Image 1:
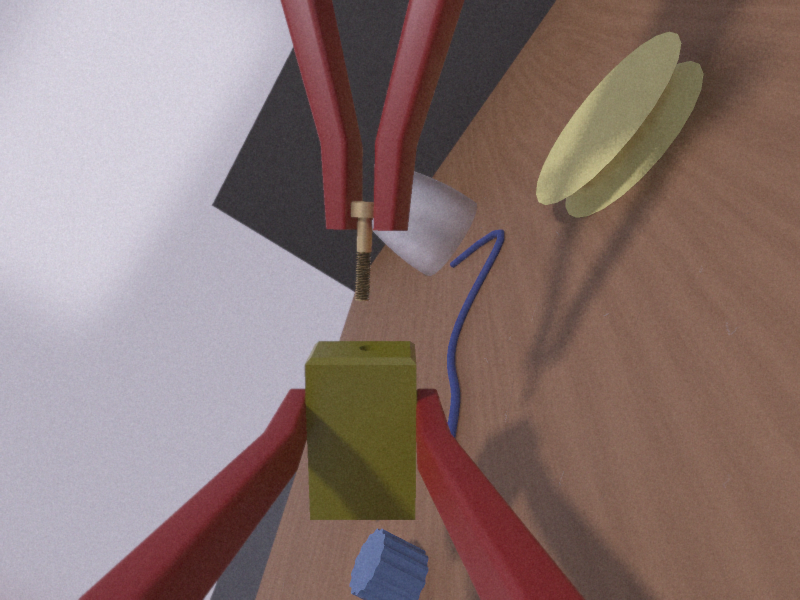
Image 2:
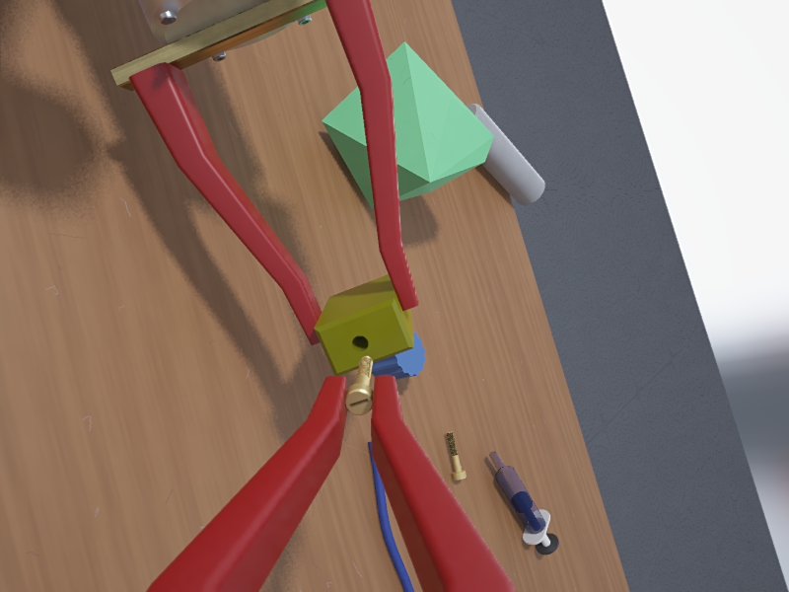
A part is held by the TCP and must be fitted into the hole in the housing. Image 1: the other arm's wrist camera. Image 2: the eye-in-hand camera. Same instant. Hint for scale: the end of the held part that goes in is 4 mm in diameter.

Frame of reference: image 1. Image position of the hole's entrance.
(369,347)
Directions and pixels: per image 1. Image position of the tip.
(362,299)
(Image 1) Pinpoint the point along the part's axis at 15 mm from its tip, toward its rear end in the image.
(364,243)
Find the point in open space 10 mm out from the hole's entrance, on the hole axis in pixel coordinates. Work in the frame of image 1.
(368,311)
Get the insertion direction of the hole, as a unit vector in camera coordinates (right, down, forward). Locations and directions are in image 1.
[0.00, 0.98, 0.21]
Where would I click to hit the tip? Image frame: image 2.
(366,362)
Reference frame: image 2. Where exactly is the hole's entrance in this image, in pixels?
(360,343)
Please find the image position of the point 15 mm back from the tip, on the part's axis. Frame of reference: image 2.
(362,384)
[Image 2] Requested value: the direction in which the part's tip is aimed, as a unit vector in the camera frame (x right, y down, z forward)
[0.03, -0.30, 0.95]
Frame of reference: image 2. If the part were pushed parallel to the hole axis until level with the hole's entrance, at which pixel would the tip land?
(368,348)
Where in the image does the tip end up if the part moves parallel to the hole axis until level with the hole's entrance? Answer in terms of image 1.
(363,345)
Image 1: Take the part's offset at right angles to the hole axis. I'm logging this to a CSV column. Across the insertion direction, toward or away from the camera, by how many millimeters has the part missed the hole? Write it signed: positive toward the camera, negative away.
-2.6
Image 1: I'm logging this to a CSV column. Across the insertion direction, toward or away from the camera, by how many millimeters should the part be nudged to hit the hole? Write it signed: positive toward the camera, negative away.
2.6
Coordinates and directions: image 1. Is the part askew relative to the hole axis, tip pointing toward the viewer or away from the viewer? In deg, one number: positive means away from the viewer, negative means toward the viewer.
-3
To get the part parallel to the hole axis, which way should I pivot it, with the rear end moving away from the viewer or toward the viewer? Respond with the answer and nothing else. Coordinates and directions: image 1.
Toward
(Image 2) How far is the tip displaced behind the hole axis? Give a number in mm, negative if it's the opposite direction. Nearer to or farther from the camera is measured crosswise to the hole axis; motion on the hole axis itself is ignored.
1.2
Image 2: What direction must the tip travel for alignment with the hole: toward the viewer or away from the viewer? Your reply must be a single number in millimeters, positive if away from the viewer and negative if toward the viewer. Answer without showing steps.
-1.2
